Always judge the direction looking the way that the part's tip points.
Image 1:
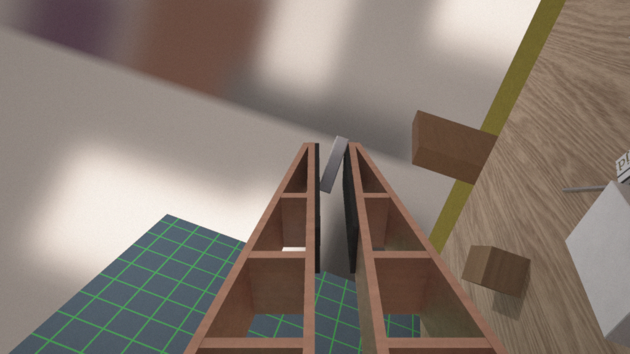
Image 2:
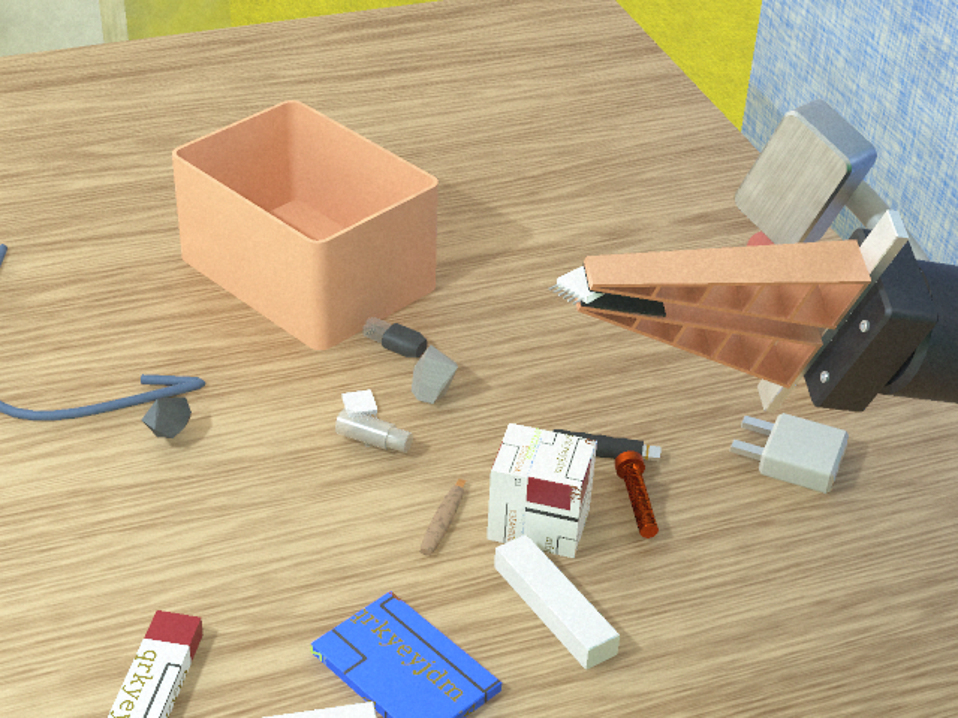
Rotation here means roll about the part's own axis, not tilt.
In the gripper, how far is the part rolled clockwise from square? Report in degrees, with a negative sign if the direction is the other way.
19.2
